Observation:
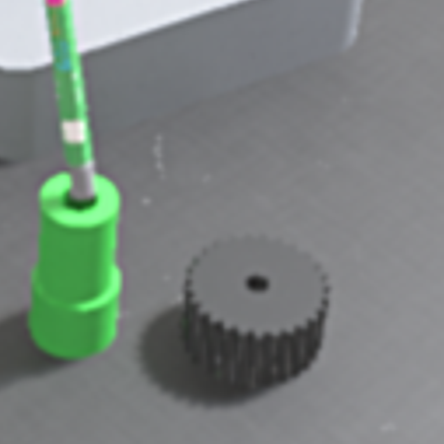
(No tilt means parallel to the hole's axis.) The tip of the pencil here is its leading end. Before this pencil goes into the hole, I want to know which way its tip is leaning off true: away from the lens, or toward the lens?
Toward the lens
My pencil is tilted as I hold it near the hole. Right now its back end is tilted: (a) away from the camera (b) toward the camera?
a
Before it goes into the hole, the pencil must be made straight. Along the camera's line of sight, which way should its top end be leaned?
Toward the camera
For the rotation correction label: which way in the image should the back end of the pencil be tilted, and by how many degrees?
Right, 9°
